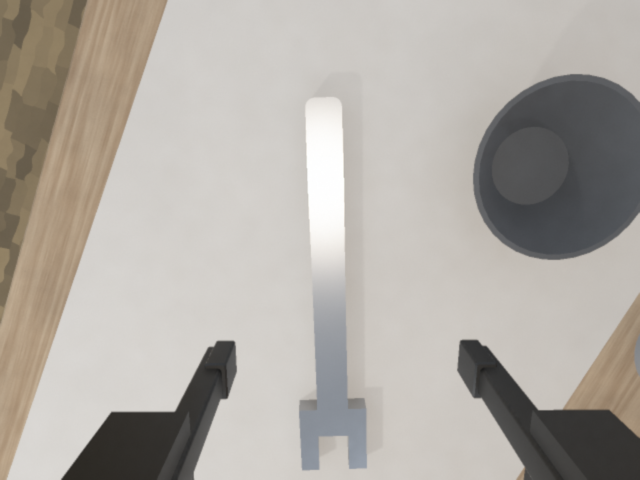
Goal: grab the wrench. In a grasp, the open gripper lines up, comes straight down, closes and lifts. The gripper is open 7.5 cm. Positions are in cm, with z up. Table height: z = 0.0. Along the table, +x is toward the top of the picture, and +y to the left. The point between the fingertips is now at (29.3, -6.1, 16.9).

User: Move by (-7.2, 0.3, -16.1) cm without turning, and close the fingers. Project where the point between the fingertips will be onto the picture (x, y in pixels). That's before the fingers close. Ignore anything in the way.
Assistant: (327, 337)

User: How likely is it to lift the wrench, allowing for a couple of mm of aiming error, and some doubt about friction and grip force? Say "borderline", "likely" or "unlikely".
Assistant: likely

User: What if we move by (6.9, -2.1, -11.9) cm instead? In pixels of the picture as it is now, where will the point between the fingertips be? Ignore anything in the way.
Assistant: (371, 141)

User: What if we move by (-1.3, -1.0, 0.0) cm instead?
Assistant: (376, 389)

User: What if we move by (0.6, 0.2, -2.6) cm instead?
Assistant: (337, 310)

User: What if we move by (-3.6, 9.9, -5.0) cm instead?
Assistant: (127, 373)

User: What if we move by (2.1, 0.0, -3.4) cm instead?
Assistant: (342, 266)

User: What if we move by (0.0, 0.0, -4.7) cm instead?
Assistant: (340, 303)

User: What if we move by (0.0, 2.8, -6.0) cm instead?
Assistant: (279, 293)
